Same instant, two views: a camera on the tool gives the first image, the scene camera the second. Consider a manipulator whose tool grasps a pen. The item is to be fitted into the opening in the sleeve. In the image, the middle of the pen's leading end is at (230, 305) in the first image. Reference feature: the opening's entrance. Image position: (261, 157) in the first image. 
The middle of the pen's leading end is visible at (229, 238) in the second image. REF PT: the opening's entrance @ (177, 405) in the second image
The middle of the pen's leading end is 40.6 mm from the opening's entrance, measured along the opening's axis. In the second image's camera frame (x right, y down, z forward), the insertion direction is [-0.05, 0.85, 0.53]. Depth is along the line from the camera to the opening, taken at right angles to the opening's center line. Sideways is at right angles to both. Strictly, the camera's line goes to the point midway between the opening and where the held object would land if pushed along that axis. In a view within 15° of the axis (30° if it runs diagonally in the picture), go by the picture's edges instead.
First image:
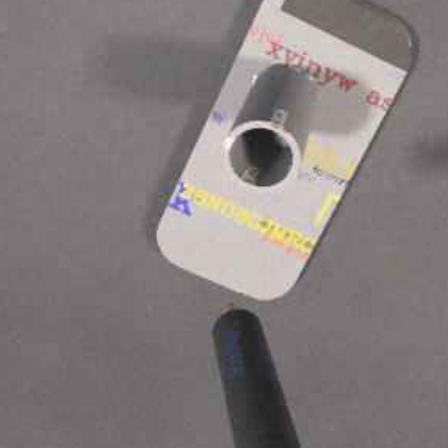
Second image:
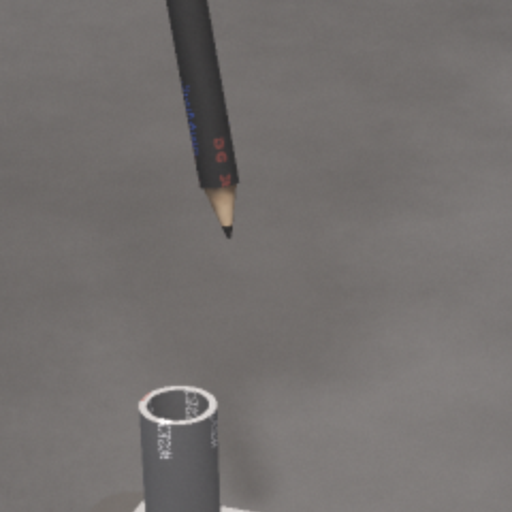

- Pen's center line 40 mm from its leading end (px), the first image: (258, 413)
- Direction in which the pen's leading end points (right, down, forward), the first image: [-0.30, -0.23, 0.93]
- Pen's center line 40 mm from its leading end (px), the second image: (195, 51)
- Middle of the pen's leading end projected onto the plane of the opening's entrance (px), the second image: (234, 401)
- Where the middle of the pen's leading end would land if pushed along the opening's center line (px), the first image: (263, 209)

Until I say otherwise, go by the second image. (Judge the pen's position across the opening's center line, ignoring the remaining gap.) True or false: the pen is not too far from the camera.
False

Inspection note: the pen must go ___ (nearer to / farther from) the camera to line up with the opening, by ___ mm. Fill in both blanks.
Nearer to, 0.6 mm

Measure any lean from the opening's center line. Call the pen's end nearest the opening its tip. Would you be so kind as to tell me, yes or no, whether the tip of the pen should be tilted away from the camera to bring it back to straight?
Yes

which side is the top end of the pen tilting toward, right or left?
left

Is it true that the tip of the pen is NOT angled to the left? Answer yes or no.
yes
